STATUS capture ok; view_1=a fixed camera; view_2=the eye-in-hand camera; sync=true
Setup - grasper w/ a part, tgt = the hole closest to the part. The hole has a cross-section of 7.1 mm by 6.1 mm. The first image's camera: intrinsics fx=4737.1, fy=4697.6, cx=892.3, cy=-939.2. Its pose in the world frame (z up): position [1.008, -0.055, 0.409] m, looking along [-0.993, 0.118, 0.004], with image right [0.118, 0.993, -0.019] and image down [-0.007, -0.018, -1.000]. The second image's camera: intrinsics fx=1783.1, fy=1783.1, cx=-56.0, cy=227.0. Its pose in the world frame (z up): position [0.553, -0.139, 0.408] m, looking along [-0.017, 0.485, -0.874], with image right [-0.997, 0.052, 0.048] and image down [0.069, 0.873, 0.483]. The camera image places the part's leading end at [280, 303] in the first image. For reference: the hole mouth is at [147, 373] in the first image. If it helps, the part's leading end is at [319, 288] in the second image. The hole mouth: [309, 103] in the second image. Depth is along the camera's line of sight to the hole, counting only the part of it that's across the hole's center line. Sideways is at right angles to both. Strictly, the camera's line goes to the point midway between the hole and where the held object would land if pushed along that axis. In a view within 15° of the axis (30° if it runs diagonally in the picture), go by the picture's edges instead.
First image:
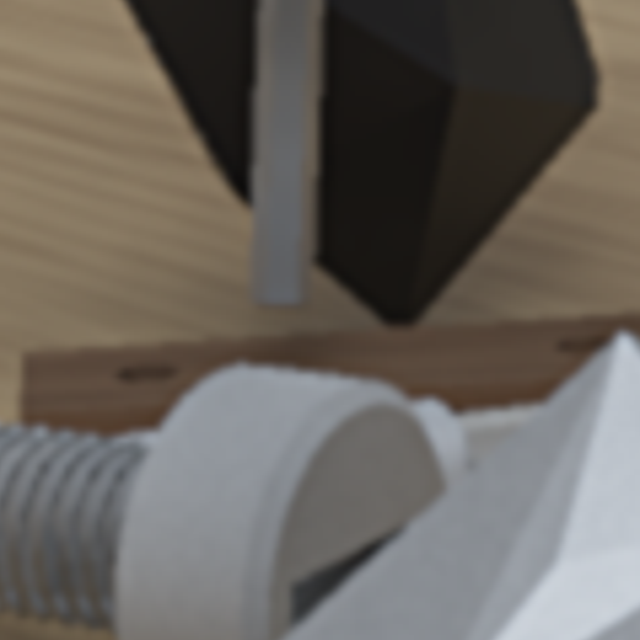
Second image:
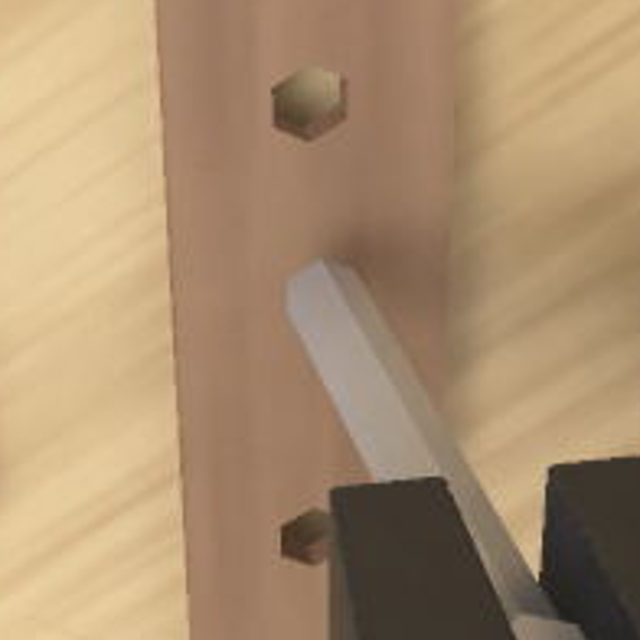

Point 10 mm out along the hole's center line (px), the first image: [145, 276]
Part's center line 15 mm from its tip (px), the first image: [285, 155]
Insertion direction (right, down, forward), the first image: [0.02, 1.00, 0.00]
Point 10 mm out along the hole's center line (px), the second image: [339, 159]
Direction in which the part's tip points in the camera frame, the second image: [-0.12, -0.52, 0.84]
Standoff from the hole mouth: 6.5 mm
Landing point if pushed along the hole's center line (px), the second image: [301, 249]
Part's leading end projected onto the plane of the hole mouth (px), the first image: [281, 367]
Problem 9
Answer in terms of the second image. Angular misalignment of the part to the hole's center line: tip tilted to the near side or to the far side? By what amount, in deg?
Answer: 4 deg to the near side
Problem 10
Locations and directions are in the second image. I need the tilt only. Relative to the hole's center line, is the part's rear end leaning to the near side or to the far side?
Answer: Far side
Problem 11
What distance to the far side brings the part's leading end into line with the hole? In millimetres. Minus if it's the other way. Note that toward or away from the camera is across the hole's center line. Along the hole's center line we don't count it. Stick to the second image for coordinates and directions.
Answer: -12.2
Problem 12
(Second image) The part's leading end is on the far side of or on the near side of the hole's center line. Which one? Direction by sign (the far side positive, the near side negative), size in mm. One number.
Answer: +12.2
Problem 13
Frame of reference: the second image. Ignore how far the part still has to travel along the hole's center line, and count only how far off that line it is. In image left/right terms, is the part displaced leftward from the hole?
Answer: Yes
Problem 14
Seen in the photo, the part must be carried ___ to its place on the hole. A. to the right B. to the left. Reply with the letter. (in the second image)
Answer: A
